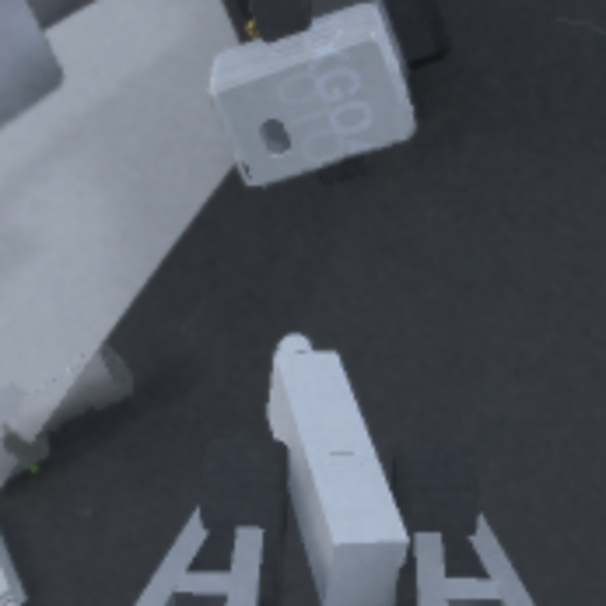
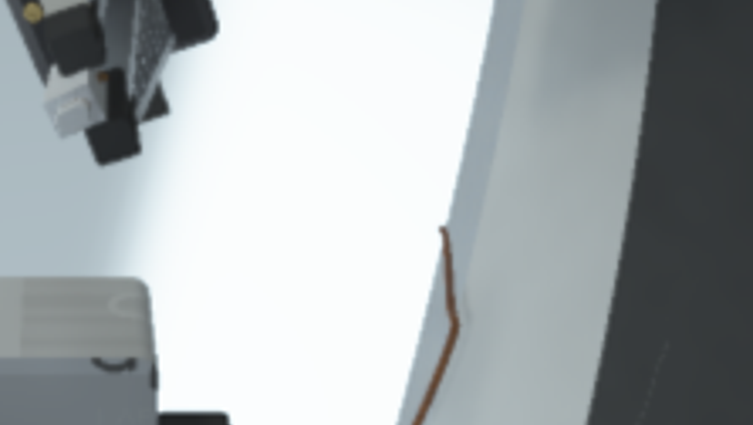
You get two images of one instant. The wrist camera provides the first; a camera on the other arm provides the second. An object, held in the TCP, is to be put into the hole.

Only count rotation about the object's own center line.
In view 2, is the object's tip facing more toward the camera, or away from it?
toward
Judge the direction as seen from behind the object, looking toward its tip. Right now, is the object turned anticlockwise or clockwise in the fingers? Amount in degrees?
clockwise, 7°
